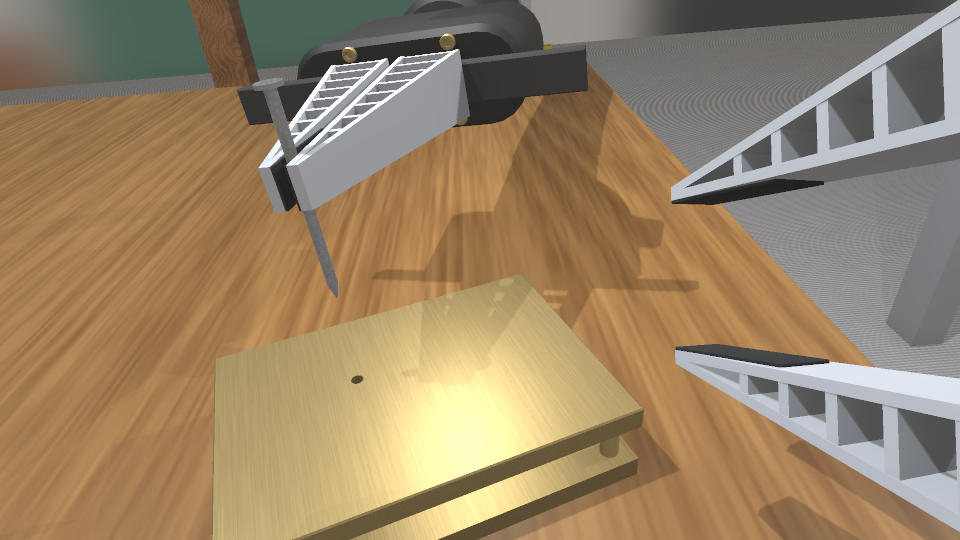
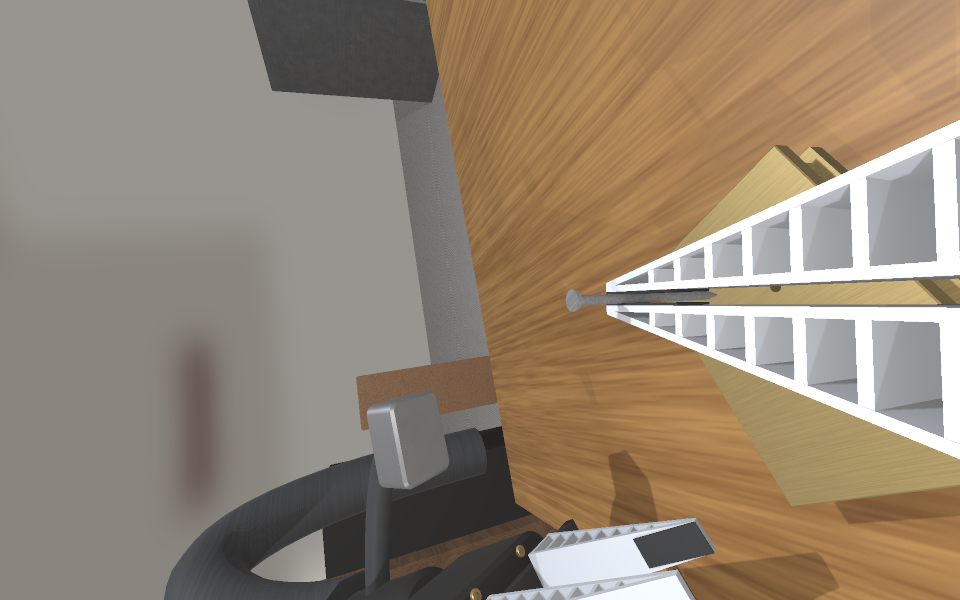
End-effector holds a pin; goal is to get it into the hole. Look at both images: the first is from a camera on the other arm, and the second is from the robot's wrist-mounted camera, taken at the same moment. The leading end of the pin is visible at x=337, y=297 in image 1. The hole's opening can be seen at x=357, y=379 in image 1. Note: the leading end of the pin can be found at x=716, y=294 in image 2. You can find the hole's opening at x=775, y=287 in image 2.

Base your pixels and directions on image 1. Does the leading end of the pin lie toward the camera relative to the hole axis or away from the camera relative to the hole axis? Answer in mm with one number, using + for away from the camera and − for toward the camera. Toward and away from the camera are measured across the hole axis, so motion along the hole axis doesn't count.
0.2
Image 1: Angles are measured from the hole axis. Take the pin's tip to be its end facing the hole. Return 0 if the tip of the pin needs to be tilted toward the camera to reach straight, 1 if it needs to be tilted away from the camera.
1
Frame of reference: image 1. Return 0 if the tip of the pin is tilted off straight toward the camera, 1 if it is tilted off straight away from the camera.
0
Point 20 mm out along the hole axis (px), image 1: x=342, y=321
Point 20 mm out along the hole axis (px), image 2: x=733, y=292
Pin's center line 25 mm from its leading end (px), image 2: x=653, y=297
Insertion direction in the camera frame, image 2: [0.94, -0.10, 0.33]
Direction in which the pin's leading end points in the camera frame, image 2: [0.94, -0.03, 0.33]
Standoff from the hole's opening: 27.4 mm
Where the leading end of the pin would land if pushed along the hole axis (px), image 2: x=776, y=287
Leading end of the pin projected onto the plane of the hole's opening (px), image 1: x=357, y=379
